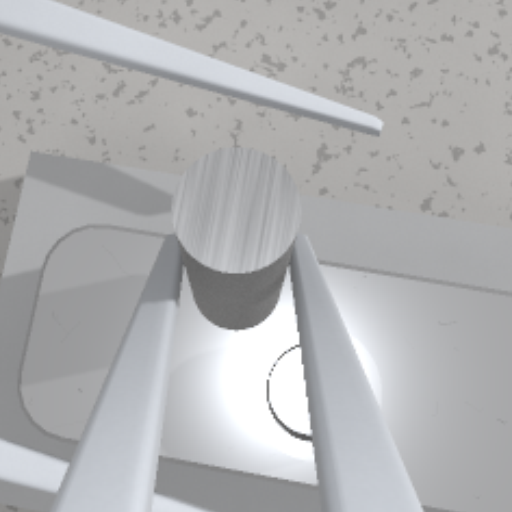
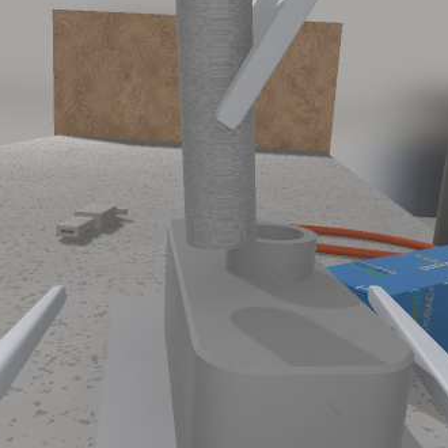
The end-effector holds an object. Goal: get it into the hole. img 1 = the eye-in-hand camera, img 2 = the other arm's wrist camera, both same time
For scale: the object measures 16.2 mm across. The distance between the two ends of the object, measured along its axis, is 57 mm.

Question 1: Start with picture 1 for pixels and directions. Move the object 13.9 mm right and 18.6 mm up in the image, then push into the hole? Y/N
No. That move goes the wrong way. Swing the object's tail end 3° left and 4° down in the image, pivoting on its tip. Move the object 13.9 mm right and 18.6 mm down in the image. Then push it straight in.
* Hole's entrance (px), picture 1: (314, 391)
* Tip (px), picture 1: (236, 285)
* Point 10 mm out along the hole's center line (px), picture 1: (316, 392)
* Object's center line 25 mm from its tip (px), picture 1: (236, 258)
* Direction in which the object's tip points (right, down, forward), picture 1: [0.00, 0.31, 0.95]
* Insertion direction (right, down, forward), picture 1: [0.05, 0.24, 0.97]
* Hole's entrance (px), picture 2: (271, 231)
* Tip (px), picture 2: (221, 241)
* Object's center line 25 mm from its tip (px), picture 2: (217, 130)
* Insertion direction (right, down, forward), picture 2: [-0.05, 0.97, 0.23]
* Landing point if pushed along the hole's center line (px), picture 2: (220, 247)
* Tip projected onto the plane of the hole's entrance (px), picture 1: (236, 286)

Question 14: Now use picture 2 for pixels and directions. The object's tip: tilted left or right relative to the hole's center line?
Right
